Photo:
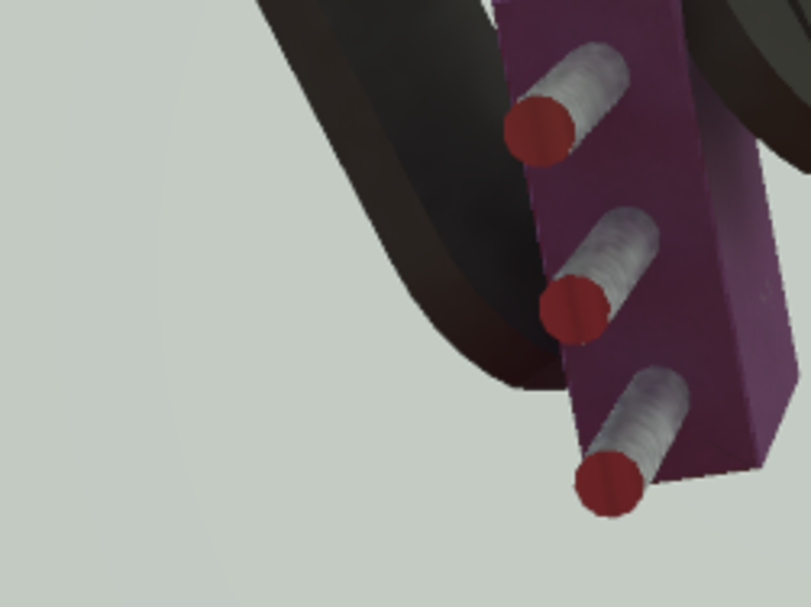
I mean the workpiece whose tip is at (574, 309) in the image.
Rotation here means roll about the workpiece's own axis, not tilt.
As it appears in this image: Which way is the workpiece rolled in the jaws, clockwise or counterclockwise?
Clockwise
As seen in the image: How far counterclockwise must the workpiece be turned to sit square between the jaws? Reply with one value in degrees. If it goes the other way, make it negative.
28.9
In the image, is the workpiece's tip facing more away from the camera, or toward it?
Toward
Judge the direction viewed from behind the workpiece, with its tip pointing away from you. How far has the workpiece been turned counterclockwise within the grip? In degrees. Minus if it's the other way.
28.9
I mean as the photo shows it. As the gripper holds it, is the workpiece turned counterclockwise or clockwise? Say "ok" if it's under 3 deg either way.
Clockwise
